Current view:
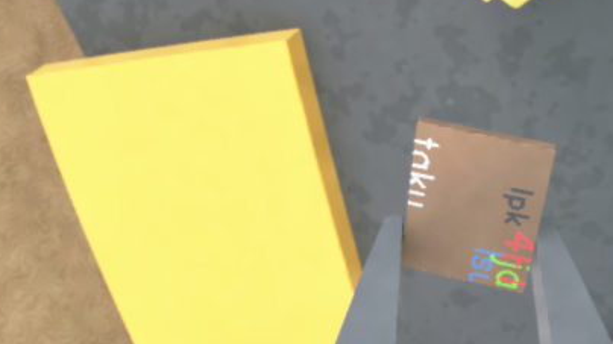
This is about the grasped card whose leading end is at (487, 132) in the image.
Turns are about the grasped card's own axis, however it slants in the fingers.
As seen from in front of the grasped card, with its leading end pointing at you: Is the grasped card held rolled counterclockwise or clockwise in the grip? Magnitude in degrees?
12.5 degrees clockwise

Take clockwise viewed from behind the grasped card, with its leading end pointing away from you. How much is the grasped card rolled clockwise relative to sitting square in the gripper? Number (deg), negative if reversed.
-12.5

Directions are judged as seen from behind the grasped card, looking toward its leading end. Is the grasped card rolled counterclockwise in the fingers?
Yes

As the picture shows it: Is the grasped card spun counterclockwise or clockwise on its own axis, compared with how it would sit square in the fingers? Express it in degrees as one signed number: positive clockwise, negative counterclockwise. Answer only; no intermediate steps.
+12.5
